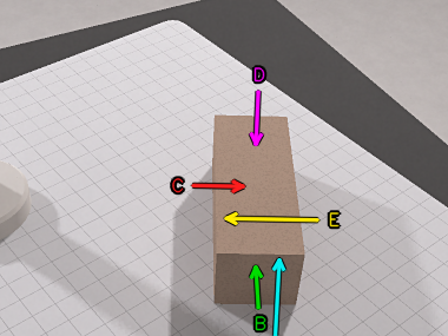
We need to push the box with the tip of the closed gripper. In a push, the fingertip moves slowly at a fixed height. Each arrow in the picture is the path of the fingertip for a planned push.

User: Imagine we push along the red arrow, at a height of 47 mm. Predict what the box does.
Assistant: It slides along with almost no turn.
